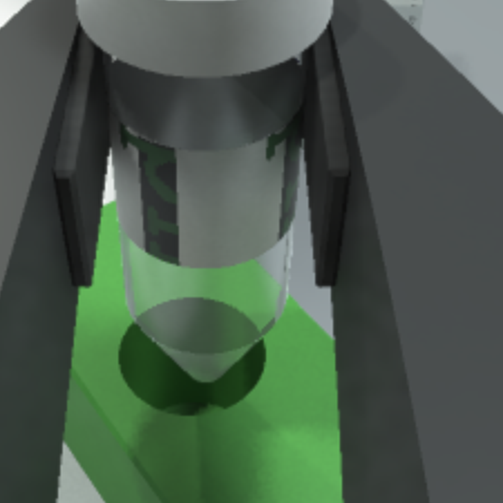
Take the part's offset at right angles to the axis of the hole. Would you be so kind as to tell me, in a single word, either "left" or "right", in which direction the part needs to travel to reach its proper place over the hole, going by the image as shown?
left
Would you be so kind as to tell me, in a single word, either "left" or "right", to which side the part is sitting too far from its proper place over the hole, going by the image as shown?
right
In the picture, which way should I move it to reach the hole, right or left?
left
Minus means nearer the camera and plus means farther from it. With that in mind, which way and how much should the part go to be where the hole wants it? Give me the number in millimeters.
+3.6 mm
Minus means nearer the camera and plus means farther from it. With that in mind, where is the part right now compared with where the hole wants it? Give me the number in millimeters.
-3.6 mm
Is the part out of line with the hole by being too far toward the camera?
Yes
